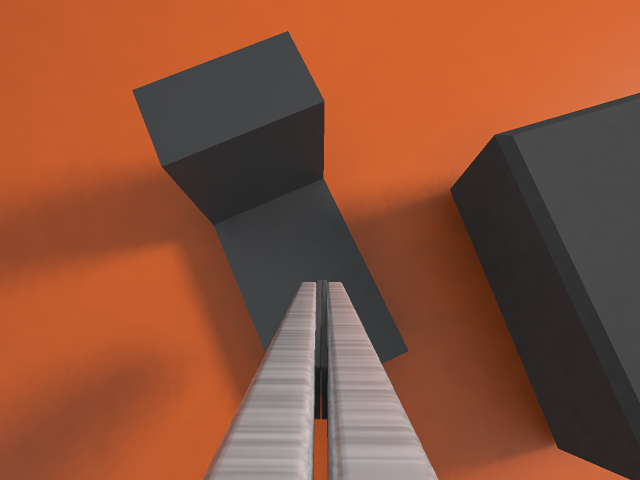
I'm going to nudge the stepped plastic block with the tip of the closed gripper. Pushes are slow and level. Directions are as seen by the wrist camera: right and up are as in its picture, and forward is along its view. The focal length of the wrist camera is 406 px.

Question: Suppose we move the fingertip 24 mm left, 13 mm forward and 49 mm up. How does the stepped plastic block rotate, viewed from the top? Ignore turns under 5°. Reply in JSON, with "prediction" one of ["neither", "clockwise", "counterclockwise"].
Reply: {"prediction": "neither"}

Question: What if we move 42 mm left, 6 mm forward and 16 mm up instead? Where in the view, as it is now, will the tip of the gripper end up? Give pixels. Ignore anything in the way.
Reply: (183, 246)

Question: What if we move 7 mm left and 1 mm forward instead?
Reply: (298, 302)
